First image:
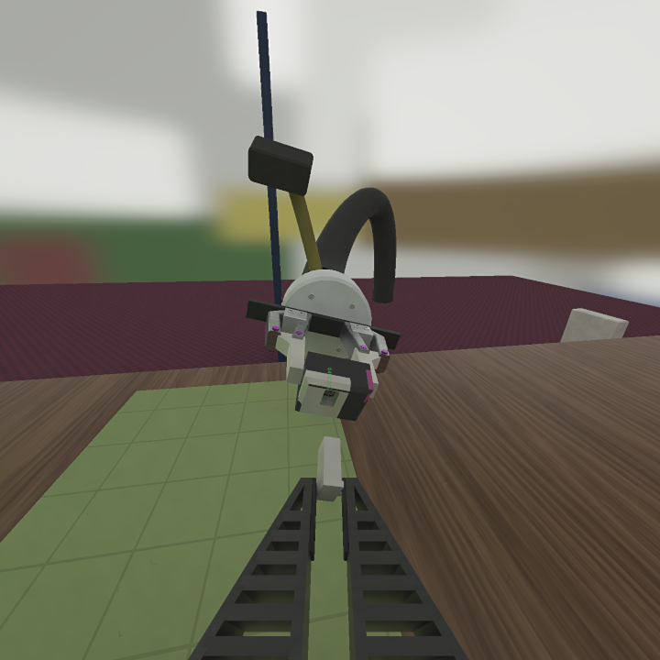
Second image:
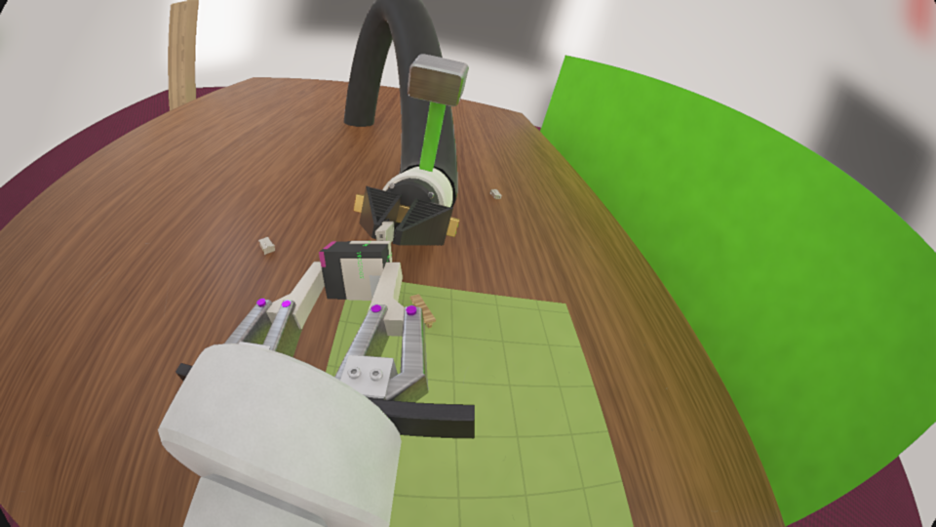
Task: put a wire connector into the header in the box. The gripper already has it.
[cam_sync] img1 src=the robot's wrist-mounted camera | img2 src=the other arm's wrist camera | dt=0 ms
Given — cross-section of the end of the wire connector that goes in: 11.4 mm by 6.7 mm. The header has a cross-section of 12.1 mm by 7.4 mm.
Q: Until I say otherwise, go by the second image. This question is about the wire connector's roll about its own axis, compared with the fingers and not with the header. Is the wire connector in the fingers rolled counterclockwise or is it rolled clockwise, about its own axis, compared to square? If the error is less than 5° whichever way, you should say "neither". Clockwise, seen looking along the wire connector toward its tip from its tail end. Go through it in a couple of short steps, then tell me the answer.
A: Across its tip, its midline runs from (380, 230) to (382, 247)
Square in the fingers, that would run from (382, 230) to (379, 247)
So it's rolled about 15° clockwise
Answer: Clockwise
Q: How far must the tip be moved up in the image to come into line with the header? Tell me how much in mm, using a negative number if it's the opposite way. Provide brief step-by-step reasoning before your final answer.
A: Tip at (381, 239), header at (368, 257)
Gap along the axis ≈ 25.4 mm
Pushed straight in, it lands at (369, 252)
Its miss has a component of 4.3 px up in the image
Scale that way ≈ 1.7 px/mm
Offset = 4.3 / 1.7 = 2.5 mm
Answer: -2.5
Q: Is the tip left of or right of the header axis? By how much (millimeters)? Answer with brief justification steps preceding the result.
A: Tip at (381, 239), header at (368, 257)
Gap along the axis ≈ 25.4 mm
Pushed straight in, it lands at (369, 252)
Its miss has a component of 1.4 px right
Scale that way ≈ 1.67 px/mm
Offset = 1.4 / 1.67 = 0.8 mm
Answer: Right, 0.8 mm
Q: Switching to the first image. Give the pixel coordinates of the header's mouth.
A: (329, 398)
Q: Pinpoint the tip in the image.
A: (328, 444)
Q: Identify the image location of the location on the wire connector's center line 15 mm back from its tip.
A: (328, 482)
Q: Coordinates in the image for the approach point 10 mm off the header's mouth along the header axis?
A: (329, 415)
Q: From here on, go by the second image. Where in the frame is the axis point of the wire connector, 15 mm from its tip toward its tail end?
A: (387, 232)
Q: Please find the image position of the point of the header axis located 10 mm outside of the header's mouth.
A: (373, 251)
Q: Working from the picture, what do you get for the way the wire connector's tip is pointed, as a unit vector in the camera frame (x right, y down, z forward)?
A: [-0.02, 0.36, -0.93]
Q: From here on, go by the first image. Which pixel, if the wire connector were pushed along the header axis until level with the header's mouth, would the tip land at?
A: (329, 395)
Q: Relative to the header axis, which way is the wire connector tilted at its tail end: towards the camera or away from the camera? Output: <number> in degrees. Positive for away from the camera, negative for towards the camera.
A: 0
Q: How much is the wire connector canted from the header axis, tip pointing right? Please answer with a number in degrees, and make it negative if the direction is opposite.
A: 0
